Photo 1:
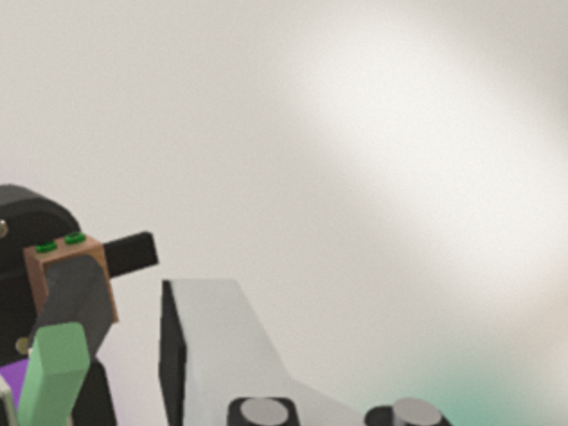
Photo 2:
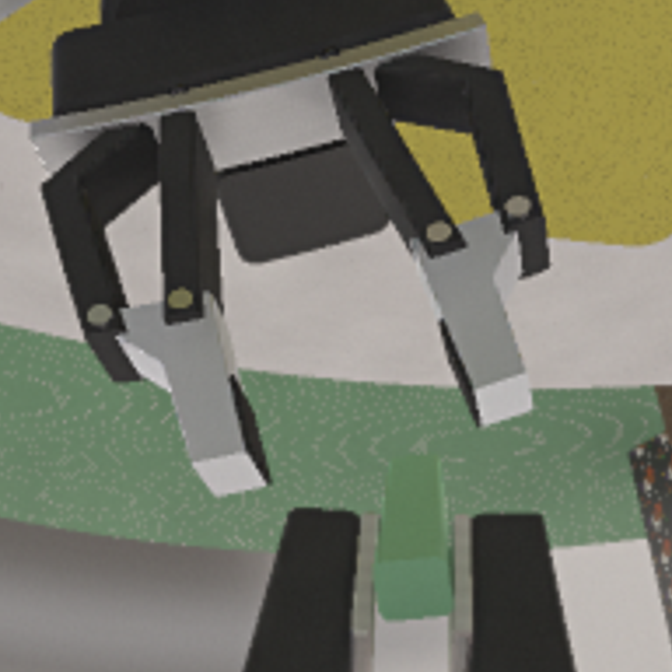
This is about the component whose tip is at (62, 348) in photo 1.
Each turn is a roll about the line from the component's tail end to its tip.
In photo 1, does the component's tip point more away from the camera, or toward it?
Toward
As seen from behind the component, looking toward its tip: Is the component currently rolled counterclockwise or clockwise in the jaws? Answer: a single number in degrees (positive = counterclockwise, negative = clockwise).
8.9
